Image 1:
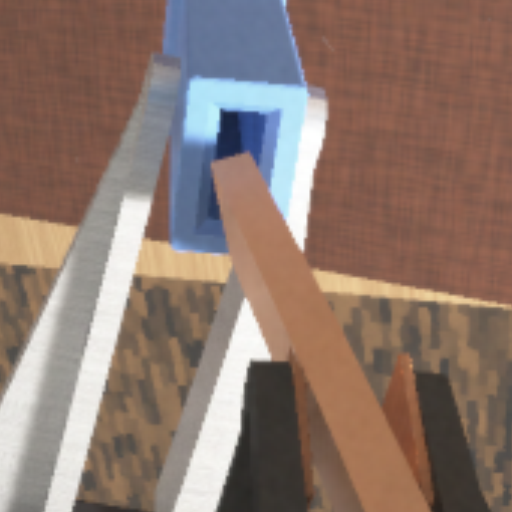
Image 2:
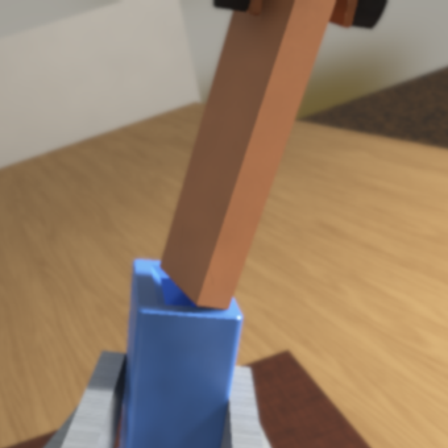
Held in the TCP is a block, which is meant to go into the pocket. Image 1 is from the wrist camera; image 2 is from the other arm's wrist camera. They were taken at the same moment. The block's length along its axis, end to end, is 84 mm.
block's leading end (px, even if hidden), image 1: x=239, y=206
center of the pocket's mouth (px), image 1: x=237, y=172
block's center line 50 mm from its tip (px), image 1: x=328, y=400
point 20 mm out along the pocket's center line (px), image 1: x=243, y=238
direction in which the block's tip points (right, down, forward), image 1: [-0.11, -0.57, 0.82]
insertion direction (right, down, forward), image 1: [0.08, -0.57, 0.82]
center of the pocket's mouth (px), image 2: x=182, y=285
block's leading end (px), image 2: x=191, y=289
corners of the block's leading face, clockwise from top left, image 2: x=161, y=270, x=185, y=274, x=223, y=310, x=197, y=306
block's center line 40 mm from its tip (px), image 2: x=263, y=60
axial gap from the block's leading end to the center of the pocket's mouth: 1.0 mm
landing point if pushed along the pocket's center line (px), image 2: x=190, y=294
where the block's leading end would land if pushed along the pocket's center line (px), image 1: x=238, y=203

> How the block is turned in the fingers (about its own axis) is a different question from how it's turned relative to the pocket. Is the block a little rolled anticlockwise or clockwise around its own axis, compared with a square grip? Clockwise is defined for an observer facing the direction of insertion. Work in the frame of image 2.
anticlockwise

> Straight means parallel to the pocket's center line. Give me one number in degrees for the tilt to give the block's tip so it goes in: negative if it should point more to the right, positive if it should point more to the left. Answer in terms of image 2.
-11°

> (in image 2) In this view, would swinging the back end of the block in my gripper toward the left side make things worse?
No

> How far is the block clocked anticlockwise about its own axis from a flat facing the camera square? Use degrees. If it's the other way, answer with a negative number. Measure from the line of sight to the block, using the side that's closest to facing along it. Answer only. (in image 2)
28

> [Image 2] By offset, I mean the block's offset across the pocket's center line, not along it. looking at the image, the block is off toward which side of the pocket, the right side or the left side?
the right side

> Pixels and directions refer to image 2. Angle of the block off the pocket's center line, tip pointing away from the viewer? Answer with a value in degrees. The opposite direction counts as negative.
-2

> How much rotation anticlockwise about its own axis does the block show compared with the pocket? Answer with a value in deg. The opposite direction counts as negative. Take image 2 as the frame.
17

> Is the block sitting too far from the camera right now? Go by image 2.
No

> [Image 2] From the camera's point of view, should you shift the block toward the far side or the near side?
The far side

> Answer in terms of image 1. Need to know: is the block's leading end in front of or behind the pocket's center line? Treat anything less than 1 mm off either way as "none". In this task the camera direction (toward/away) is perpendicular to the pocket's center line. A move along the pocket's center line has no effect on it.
behind

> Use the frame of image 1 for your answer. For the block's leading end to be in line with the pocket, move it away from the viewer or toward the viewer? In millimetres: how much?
toward, 5.6 mm
